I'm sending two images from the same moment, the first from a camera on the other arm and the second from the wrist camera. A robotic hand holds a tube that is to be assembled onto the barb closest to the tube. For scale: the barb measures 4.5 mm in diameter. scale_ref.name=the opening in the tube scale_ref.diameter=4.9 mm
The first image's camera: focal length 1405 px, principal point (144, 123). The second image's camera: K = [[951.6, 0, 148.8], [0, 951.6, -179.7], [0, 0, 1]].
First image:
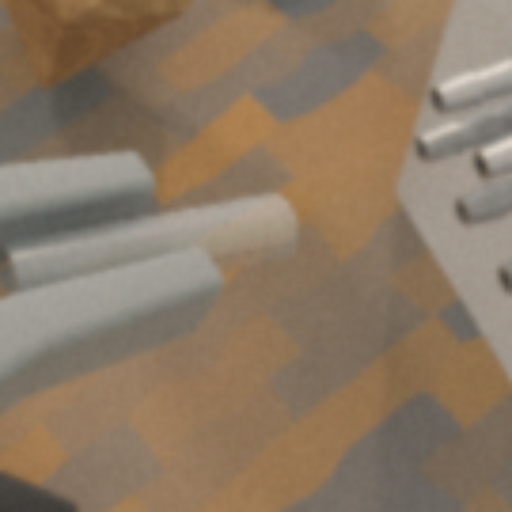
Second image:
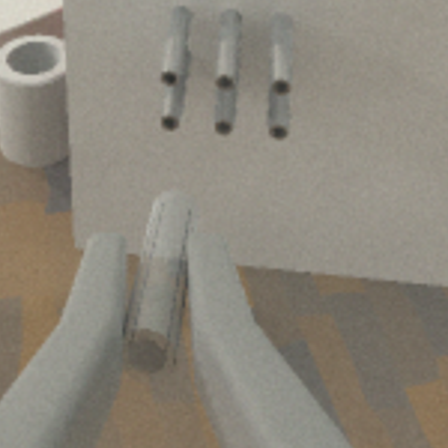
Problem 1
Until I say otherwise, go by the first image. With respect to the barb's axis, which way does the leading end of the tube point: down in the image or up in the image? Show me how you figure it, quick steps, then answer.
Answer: Leading end at (281, 225)
30 mm back along its center line: (47, 271)
If it were straight, that would be at (41, 308)
The difference has a component of 33.2 px up in the image
At about 9.11 px/mm, that's 33.2 / 9.11 = 3.6 mm
Its tail end leans asin(3.6 / 30) = 7° that way, so its leading end points down in the image
=> Down
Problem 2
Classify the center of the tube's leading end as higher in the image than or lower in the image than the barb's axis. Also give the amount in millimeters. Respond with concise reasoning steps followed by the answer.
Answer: Leading end at (281, 225), barb at (421, 149)
Gap along the axis ≈ 20.6 mm
Pushed straight on, it lands at (434, 172)
Its miss has a component of 25.8 px down in the image
Scale that way ≈ 8.24 px/mm
Offset = 25.8 / 8.24 = 3.1 mm
=> Lower, 3.1 mm
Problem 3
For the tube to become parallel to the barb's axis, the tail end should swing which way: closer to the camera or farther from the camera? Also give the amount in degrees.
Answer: Farther, 13°
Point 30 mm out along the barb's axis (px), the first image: (197, 225)
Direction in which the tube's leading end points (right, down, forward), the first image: [0.89, -0.13, 0.44]
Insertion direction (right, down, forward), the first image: [0.92, -0.29, 0.25]
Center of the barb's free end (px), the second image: (169, 123)
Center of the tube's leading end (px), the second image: (175, 210)
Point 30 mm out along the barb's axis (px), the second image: (147, 252)
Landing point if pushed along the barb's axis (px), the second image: (187, 126)
